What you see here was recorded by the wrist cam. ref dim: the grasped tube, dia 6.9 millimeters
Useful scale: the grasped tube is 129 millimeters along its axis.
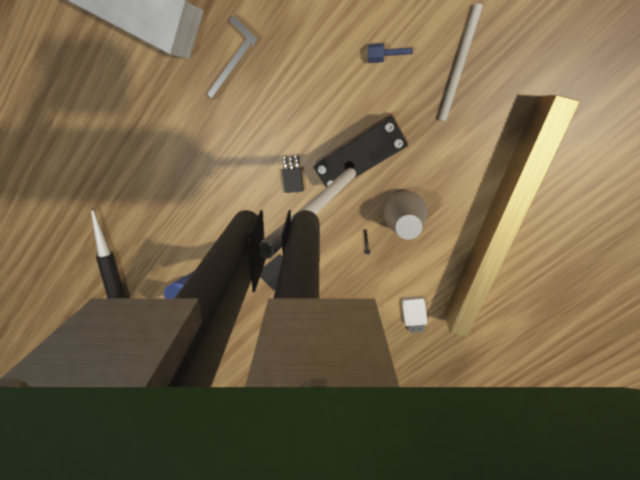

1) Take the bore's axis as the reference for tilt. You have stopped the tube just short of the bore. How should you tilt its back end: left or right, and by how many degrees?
Right, 10°

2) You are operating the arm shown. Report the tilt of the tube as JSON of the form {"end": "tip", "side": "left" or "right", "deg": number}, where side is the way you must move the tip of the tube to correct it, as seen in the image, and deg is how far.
{"end": "tip", "side": "left", "deg": 10}

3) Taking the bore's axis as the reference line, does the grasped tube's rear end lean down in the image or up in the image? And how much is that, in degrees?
down, 2 deg

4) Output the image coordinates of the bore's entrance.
[349, 166]

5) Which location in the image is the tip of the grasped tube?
[350, 173]

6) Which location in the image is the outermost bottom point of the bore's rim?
[349, 171]

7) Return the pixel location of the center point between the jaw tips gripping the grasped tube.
[276, 235]

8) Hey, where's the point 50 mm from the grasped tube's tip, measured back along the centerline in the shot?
[328, 193]

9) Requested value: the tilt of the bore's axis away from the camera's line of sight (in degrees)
10 deg

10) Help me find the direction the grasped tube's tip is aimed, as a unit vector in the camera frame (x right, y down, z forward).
[0.31, -0.37, 0.87]

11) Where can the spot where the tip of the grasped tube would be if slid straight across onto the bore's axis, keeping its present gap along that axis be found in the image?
[345, 175]

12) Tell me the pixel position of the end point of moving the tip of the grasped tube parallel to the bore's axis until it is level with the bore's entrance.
[354, 164]
